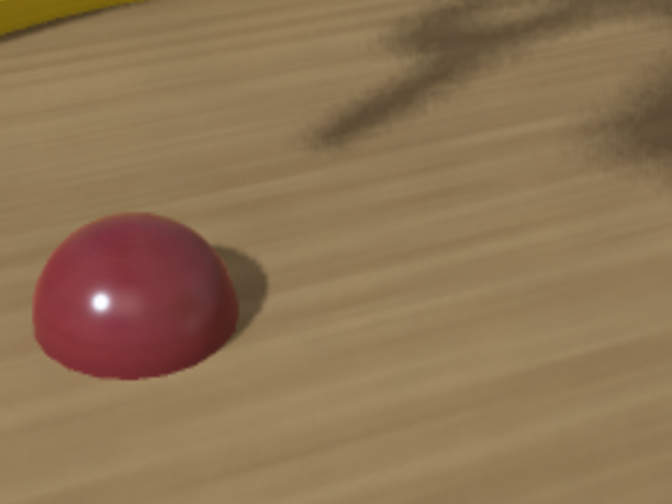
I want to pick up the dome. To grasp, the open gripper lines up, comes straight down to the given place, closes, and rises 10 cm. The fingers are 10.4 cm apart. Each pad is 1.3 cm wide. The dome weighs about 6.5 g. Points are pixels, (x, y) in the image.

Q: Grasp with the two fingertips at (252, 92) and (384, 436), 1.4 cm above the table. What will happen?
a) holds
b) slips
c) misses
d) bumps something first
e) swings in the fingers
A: c
